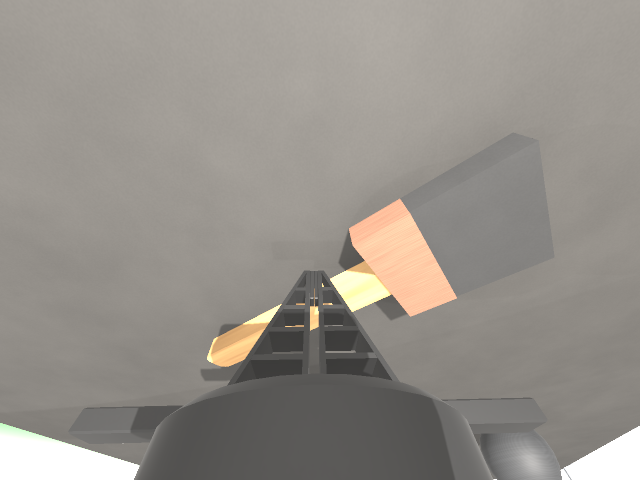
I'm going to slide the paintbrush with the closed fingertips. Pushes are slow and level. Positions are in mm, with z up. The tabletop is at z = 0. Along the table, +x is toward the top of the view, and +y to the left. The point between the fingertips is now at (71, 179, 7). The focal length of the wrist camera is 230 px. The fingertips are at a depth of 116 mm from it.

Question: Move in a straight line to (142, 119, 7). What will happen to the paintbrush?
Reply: It slides, and turns clockwise by about 40° (seen from above).

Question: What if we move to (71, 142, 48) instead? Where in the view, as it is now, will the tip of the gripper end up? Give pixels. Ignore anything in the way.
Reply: (415, 353)

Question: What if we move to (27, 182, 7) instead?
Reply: (309, 326)

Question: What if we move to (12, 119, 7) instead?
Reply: (404, 336)

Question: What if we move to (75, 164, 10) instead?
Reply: (344, 271)
